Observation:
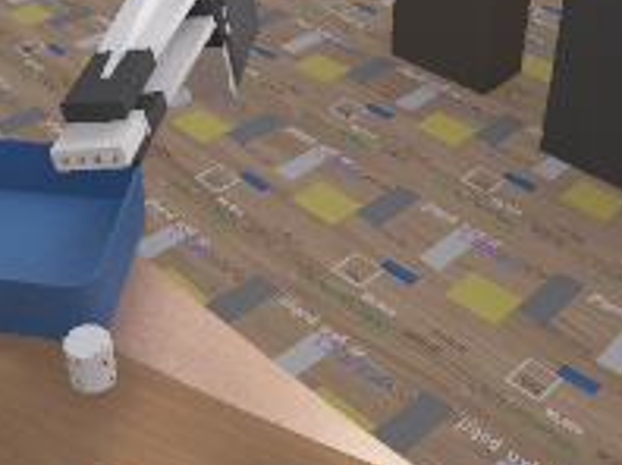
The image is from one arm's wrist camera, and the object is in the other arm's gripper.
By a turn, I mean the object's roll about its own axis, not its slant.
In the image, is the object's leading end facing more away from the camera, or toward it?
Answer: toward
